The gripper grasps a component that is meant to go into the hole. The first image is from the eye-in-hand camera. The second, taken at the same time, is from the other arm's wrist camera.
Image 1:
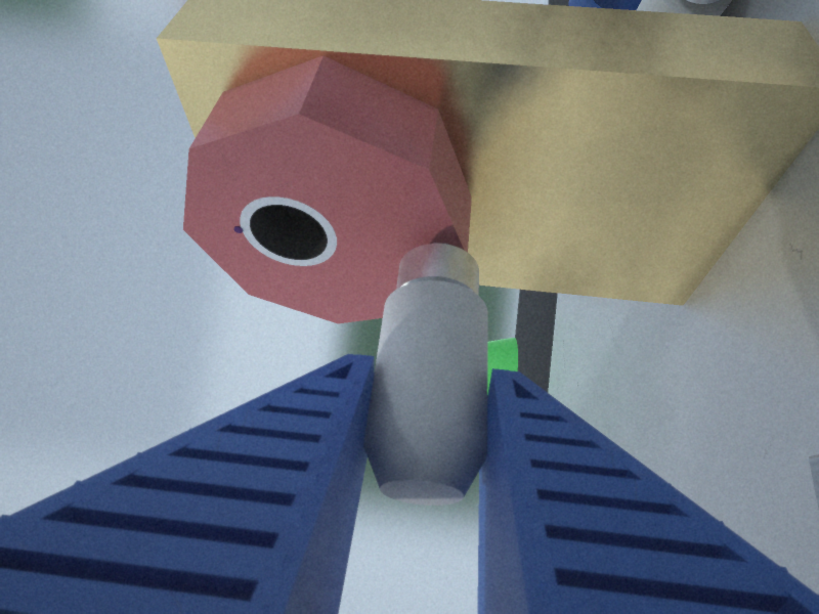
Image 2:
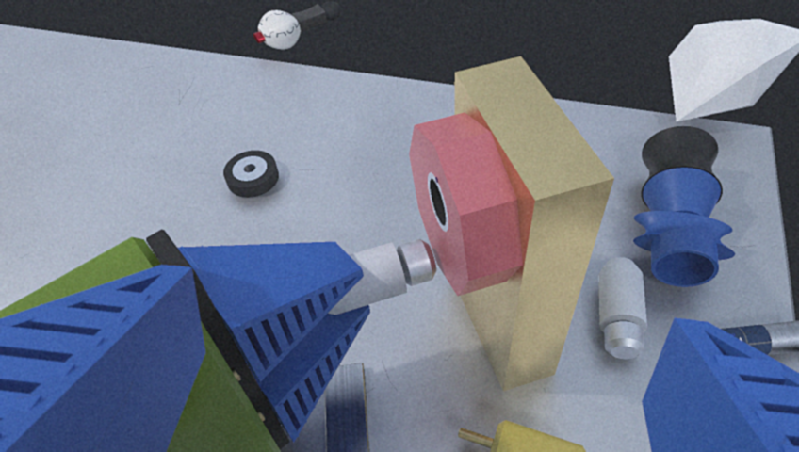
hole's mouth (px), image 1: (288, 233)
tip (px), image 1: (439, 261)
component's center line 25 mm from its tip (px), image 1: (432, 359)
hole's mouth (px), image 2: (437, 202)
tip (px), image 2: (431, 257)
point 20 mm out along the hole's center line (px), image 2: (384, 216)
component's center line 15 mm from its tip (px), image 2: (396, 268)
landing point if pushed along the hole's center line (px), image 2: (437, 256)
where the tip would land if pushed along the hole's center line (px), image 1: (440, 253)

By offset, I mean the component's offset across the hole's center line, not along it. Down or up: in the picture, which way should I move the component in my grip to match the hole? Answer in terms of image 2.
up

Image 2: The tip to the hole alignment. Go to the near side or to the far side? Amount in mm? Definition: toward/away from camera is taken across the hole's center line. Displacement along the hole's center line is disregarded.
near side, 28.5 mm

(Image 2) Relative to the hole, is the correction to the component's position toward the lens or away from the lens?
Toward the lens

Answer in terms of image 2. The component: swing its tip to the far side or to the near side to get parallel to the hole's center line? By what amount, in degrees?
far side, 1°

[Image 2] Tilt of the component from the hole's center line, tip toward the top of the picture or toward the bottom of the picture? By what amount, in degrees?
up, 1°

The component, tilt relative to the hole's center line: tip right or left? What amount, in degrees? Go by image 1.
left, 1°
